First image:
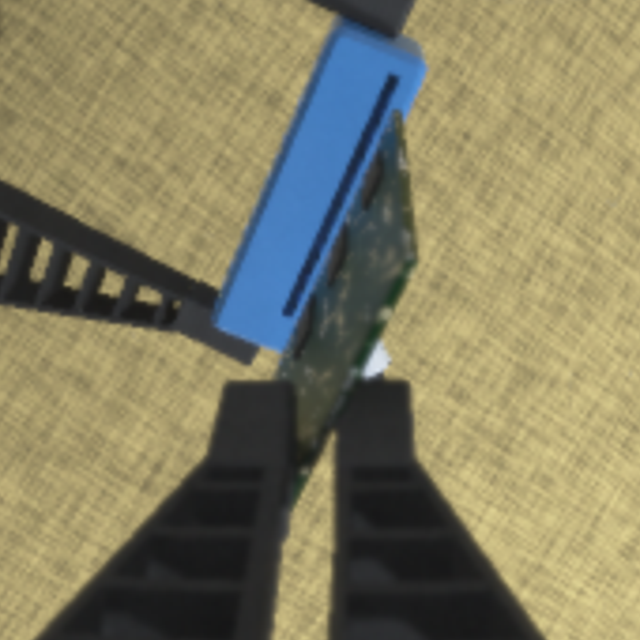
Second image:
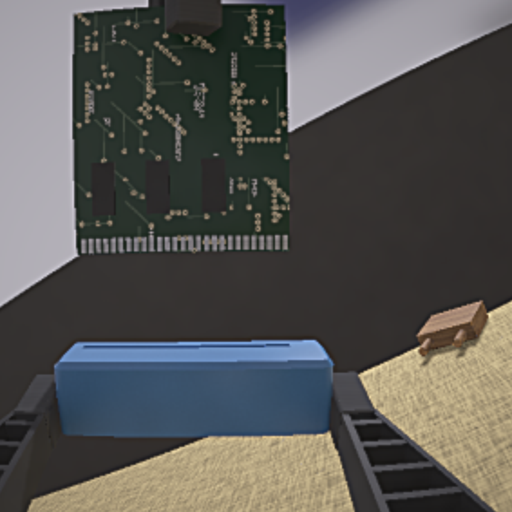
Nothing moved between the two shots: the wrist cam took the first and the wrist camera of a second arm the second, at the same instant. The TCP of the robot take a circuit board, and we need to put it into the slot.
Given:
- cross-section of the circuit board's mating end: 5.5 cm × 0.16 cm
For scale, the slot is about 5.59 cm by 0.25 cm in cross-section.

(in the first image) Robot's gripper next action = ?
It's lined up and straight, so push it straight in.
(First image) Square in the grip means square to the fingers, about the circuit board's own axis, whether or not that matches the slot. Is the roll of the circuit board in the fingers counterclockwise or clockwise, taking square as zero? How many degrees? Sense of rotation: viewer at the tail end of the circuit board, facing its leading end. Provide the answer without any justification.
24 degrees clockwise
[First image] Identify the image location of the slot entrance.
(338, 200)
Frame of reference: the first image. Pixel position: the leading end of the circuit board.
(335, 247)
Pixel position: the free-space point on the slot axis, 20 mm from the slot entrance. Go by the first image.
(335, 237)
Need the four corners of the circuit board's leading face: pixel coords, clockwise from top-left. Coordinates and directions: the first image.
(392, 111), (400, 115), (283, 370), (275, 367)
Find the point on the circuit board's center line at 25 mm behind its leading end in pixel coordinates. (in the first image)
(330, 308)
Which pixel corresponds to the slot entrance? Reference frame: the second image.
(185, 346)
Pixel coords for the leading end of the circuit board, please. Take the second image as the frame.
(181, 251)
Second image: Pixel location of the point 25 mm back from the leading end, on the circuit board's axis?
(179, 154)
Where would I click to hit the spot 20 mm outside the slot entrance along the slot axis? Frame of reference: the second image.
(182, 272)
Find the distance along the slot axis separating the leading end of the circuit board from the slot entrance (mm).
25
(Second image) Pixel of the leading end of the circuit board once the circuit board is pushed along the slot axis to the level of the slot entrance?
(184, 346)
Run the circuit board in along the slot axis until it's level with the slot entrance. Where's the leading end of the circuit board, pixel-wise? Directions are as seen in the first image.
(338, 200)
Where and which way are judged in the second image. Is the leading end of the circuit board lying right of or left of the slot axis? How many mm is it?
0 mm
